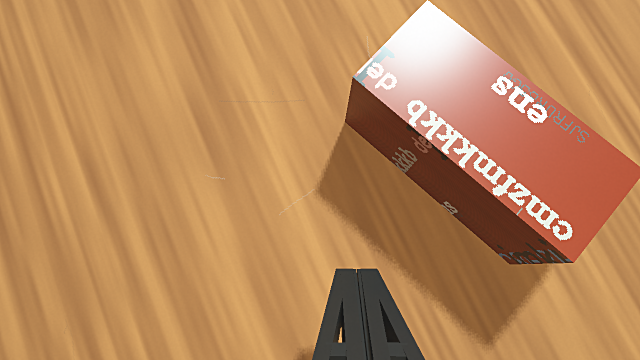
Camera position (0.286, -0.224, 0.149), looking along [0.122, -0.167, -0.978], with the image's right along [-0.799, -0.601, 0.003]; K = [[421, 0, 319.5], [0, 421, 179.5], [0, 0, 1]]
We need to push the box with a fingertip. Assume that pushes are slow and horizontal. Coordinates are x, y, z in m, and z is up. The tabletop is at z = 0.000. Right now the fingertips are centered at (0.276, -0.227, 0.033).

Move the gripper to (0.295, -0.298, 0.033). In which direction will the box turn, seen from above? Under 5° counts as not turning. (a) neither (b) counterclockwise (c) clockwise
c

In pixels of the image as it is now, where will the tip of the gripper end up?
(440, 49)

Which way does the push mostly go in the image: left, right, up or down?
up

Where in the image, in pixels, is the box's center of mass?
(471, 142)

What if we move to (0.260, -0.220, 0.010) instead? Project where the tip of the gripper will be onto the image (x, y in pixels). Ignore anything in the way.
(377, 329)
